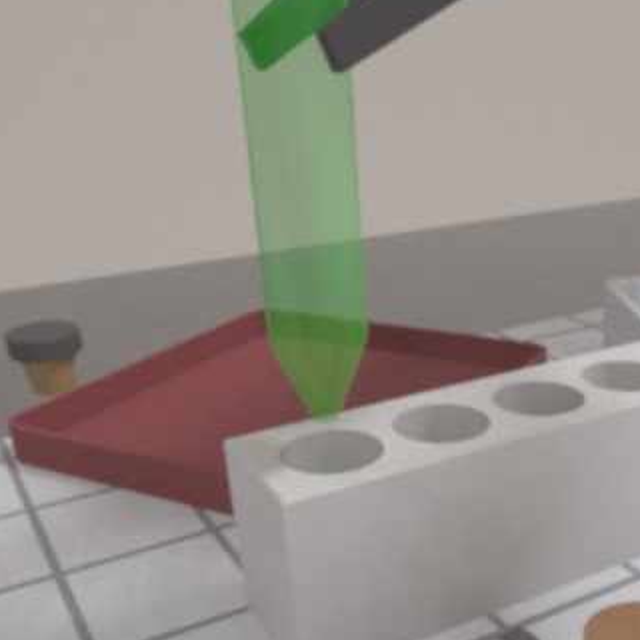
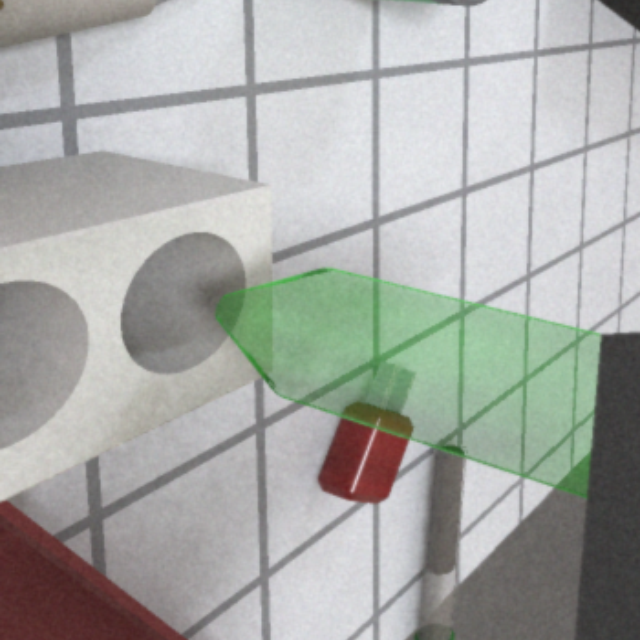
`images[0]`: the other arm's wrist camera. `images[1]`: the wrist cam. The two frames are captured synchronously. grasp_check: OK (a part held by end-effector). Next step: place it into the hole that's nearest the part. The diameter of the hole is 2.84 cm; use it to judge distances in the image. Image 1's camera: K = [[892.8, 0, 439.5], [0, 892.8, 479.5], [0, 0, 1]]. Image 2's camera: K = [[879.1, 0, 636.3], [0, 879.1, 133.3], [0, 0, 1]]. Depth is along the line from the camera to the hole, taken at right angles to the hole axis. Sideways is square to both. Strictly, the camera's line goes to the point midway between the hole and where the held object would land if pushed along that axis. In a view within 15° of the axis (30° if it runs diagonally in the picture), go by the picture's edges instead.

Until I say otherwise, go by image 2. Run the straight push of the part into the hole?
Yes. It's lined up and straight, so slide it straight in.
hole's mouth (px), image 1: [331, 450]
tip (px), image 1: [325, 418]
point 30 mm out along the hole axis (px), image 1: [322, 344]
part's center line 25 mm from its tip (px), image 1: [317, 326]
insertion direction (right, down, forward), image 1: [0.02, 0.89, 0.46]
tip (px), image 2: [228, 308]
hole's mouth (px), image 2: [187, 302]
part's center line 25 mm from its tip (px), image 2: [326, 336]
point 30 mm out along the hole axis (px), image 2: [301, 335]
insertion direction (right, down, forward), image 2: [-0.91, -0.13, 0.40]
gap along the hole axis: 10 mm
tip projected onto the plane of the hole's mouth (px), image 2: [192, 298]
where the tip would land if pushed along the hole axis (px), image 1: [328, 452]
